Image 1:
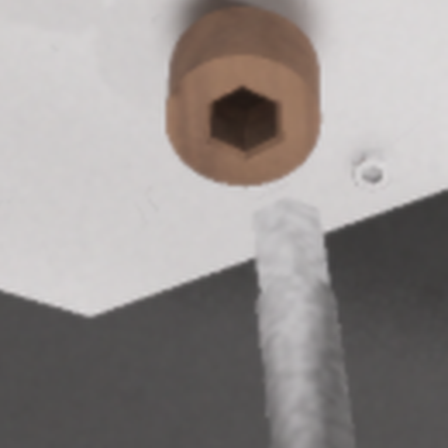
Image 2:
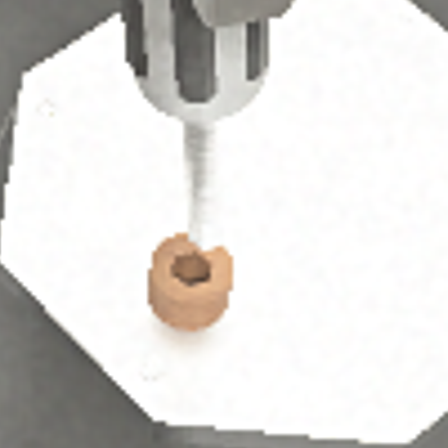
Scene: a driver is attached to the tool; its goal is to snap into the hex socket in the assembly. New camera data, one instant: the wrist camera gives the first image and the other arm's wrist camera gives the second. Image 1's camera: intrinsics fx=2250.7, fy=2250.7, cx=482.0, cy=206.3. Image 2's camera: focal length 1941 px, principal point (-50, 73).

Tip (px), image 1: (286, 221)
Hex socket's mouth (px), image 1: (243, 122)
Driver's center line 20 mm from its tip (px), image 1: (306, 391)
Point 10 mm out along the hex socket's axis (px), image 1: (241, 183)
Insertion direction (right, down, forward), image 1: [-0.07, -0.57, 0.82]
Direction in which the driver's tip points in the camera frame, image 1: [-0.14, -0.67, 0.73]
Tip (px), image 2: (207, 233)
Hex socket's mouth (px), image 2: (192, 266)
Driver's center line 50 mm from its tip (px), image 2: (200, 69)
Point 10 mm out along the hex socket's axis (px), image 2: (196, 233)
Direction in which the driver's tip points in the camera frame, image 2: [0.13, 0.52, 0.84]
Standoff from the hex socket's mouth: 15.8 mm
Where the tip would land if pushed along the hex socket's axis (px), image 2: (199, 286)
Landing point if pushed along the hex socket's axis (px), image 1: (286, 122)

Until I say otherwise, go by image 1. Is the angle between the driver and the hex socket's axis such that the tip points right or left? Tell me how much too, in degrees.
Left, 5 degrees

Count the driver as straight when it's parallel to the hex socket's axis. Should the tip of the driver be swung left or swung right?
It should be swung right.

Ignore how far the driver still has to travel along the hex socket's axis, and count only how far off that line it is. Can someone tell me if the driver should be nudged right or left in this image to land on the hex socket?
It should be nudged left.

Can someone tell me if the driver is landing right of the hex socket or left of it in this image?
It's landing right of it.

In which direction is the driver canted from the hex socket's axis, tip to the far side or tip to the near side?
Near side

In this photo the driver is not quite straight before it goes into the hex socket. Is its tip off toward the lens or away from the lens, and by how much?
Toward the lens, 7°

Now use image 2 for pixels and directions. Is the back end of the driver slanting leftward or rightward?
It slants leftward.
